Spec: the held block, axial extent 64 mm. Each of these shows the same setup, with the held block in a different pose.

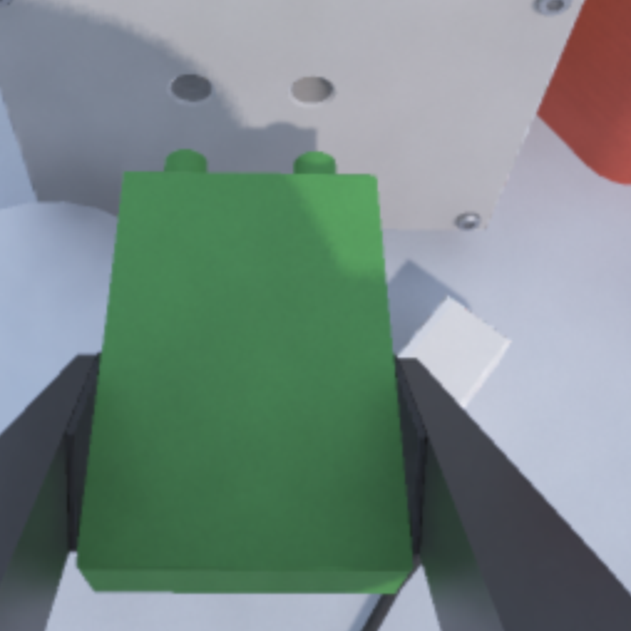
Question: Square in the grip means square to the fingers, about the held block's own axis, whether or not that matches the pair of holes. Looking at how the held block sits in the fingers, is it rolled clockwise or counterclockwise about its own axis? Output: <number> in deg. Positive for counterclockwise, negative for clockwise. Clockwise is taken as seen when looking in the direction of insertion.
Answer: 0
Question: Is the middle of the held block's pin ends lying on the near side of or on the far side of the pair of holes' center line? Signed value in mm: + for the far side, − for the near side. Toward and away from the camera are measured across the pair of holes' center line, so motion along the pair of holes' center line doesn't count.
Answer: 0.0
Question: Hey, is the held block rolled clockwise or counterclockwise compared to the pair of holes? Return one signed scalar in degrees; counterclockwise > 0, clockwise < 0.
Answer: 0
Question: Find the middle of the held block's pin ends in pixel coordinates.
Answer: [250, 160]
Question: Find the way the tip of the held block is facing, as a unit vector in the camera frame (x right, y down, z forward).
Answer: [0.00, -0.80, 0.60]

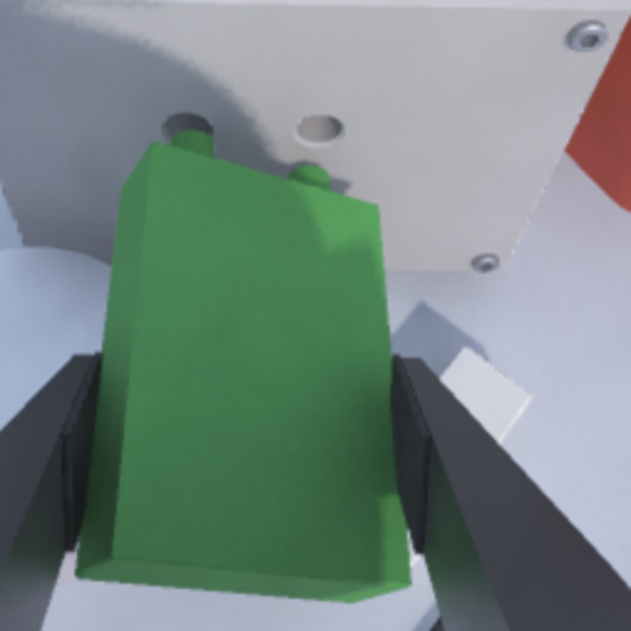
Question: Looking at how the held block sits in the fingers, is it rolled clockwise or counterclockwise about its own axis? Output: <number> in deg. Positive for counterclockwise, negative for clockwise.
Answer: -25
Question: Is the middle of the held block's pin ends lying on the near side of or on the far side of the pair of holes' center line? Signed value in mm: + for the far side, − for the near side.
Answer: 5.2
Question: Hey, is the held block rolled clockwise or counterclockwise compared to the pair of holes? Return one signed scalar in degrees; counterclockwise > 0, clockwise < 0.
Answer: -25
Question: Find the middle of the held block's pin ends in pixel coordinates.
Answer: [252, 157]
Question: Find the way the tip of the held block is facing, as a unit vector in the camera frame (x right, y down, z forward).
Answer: [0.00, -0.81, 0.59]

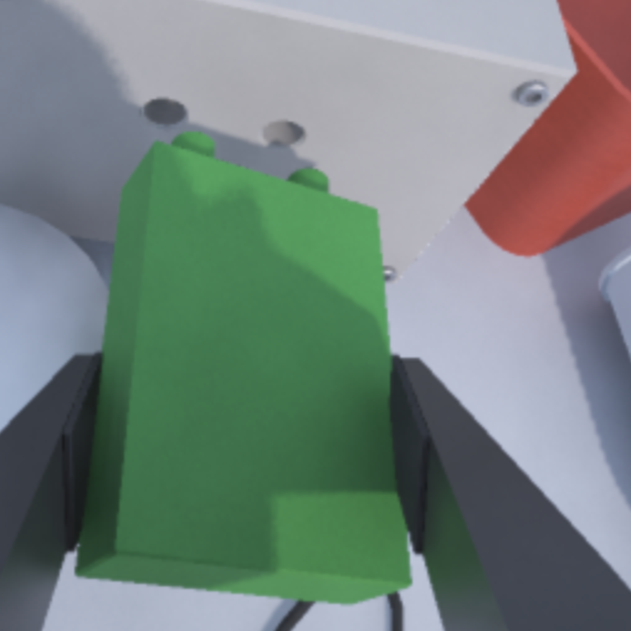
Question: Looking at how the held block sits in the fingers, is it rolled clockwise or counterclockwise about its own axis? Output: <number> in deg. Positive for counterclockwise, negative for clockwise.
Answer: -27
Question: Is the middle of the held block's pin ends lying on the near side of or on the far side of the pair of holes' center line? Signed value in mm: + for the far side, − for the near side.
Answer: -2.8
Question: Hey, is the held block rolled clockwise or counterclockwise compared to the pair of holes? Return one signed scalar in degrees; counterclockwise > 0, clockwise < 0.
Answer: -12
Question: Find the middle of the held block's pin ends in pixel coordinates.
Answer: [252, 160]
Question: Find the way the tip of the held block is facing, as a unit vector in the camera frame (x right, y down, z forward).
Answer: [0.00, -0.80, 0.60]

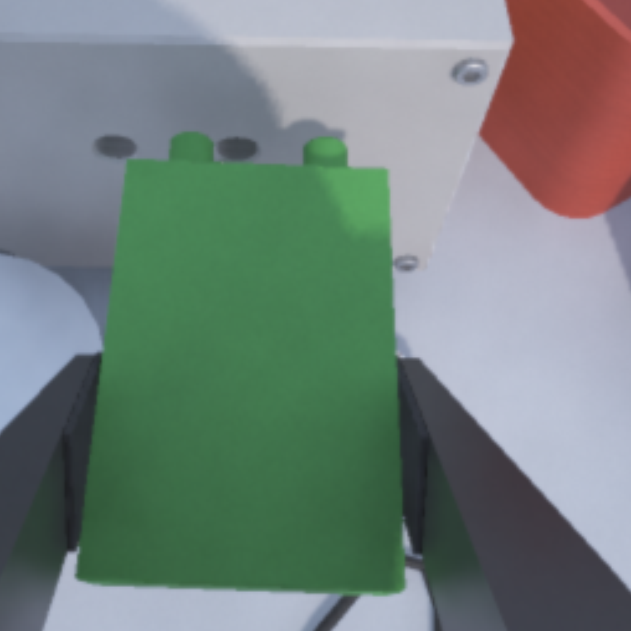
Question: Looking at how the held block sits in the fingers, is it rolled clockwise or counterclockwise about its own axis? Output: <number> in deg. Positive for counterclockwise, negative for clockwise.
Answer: 0
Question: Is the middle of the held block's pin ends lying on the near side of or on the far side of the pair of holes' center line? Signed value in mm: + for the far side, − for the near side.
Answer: -13.0
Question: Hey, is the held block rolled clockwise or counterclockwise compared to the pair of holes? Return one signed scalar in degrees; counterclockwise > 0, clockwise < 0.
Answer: 0
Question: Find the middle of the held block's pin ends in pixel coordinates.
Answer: [258, 142]
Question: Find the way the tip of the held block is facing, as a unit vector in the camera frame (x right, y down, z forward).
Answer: [0.03, -0.88, 0.48]

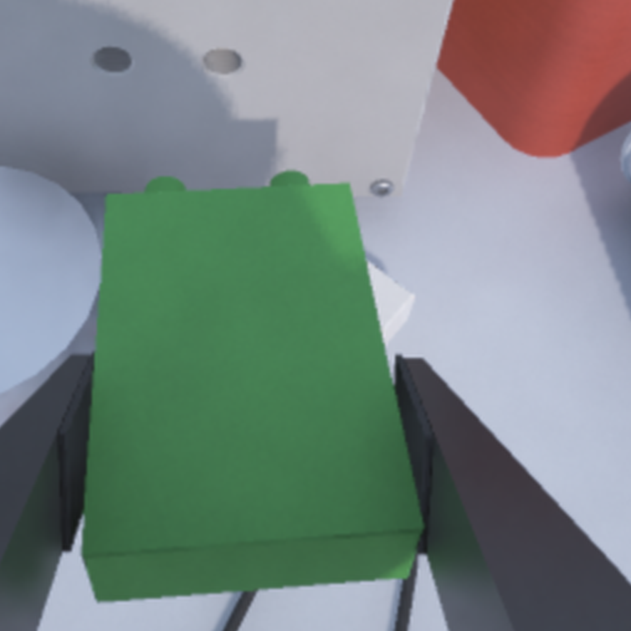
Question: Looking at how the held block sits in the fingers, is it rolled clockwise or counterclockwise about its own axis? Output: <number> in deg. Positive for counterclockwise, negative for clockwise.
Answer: 0
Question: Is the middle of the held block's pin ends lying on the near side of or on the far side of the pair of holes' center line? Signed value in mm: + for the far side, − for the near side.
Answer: -2.2
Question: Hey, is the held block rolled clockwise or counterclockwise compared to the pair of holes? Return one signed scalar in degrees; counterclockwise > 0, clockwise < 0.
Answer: 0
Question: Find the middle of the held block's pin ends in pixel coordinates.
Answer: [227, 185]
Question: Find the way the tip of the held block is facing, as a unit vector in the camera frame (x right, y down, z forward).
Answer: [-0.08, -0.69, 0.72]

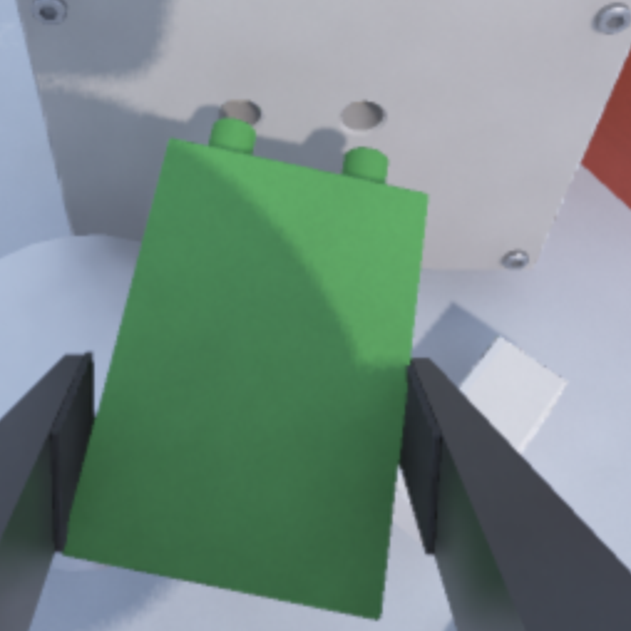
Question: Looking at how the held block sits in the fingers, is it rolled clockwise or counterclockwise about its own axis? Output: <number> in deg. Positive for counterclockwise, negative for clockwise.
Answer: -5
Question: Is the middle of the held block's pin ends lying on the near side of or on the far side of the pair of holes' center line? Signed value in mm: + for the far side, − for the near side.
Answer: -7.0
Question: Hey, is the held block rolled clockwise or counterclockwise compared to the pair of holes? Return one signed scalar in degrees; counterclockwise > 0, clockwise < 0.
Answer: -6
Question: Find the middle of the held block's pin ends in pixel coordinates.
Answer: [301, 141]
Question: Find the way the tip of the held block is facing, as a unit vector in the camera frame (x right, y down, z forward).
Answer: [0.18, -0.88, 0.43]

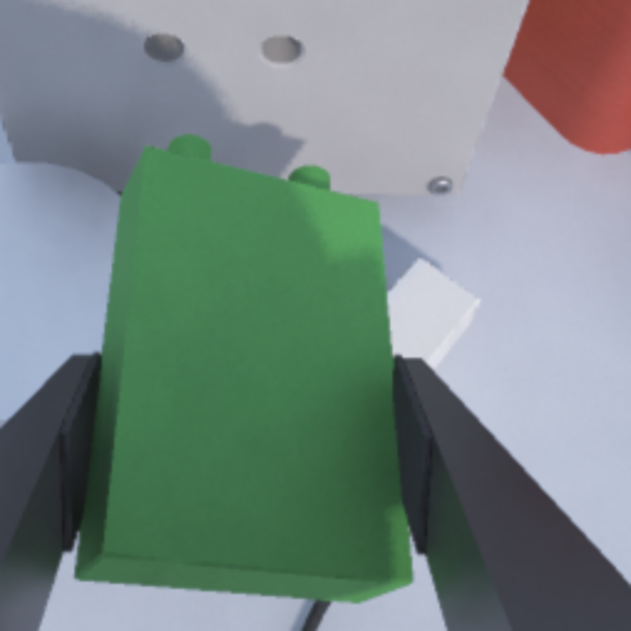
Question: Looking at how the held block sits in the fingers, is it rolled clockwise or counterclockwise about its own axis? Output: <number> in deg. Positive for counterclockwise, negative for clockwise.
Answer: -21
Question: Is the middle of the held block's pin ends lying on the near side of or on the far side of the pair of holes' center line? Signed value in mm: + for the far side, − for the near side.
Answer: 1.7
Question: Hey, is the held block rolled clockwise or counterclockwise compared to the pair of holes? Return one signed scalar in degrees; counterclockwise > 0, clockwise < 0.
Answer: -21
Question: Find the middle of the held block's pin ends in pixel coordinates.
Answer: [251, 160]
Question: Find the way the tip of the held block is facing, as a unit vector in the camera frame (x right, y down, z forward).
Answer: [0.00, -0.80, 0.60]
